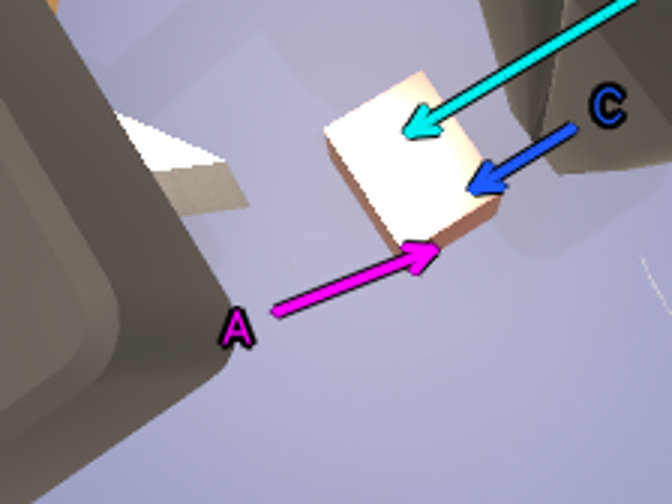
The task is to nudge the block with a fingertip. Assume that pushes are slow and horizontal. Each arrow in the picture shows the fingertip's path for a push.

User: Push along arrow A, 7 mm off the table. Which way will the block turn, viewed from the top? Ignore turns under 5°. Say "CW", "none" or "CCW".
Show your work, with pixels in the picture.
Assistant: The push goes from [277, 311] to [432, 250].
In the picture, it goes mostly right.
The center of mass is at [412, 174].
The push's line passes below the center of mass.
Pushing right, below the center of mass, turns it counterclockwise.
Answer: CCW
